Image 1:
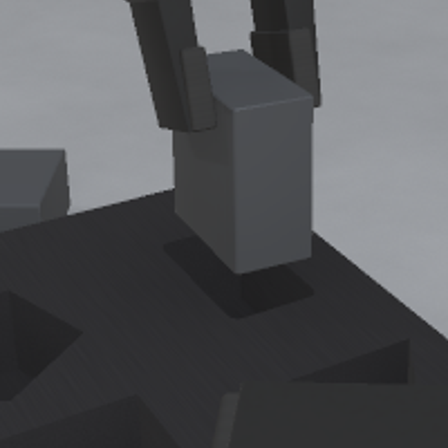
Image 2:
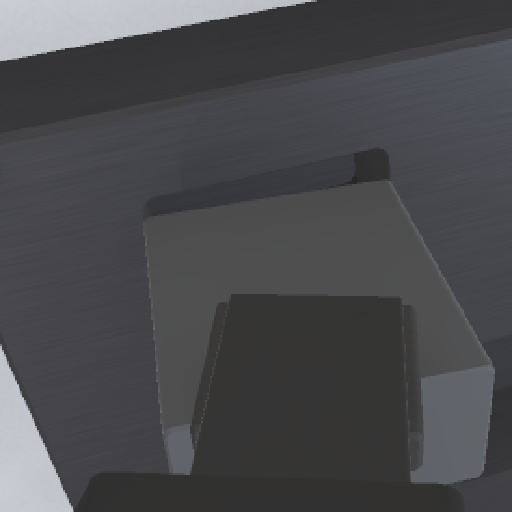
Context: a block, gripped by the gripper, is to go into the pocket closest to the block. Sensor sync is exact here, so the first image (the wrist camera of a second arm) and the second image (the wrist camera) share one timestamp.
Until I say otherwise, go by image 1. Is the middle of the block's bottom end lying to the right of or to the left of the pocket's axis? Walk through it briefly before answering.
Leading end at [241, 234], pocket at [236, 268]
Gap along the axis ≈ 7.5 mm
Pushed straight in, it lands at [241, 263]
Its miss has a component of 6.1 px to the right
Scale that way ≈ 4.42 px/mm
Offset = 6.1 / 4.42 = 1.4 mm
So: right
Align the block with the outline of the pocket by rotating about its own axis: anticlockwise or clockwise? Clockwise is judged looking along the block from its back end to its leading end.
anticlockwise
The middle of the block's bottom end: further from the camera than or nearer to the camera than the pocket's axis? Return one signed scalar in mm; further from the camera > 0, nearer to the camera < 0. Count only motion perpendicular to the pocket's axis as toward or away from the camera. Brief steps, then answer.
Image 1: leading end at [241, 234], pocket at [236, 268]
Image 2: leading end at [273, 248], pocket at [274, 227]
Let g be the gap along the axis, d the offset away from image 1's camera, and s the offset to the right in image 1
s ≈ 1.4 mm
In image 1 it looks 7.7 mm out along the axis: 0.86 g + 0.51 d = 7.7
In image 2 it looks 2.8 mm out along the axis: 0.63 g - 0.46 d - 0.62 s = 2.8
Solving: g = 7.6 mm, d = 2.4 mm
So: 2.4
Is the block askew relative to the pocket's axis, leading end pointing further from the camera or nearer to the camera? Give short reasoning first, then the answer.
If it were straight, the block would be seen about 61° from end-on
It's seen about 64° from end-on
Its back end leans 64 - 61 = 3° further from the camera, so its leading end points nearer to the camera
So: nearer
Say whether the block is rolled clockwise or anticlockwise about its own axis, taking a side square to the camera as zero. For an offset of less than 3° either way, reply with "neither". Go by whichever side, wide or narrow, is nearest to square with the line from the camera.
anticlockwise
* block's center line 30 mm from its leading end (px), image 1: [239, 109]
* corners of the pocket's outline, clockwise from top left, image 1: [158, 245], [238, 223], [319, 293], [233, 321]
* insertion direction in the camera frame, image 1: [-0.01, 0.90, 0.43]
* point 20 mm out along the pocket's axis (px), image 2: [307, 316]
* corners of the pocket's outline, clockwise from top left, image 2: [139, 200], [388, 145], [393, 251], [166, 306]
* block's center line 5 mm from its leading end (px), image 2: [280, 270]
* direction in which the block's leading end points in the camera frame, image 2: [-0.21, -0.53, 0.83]
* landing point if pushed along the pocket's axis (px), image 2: [263, 218]
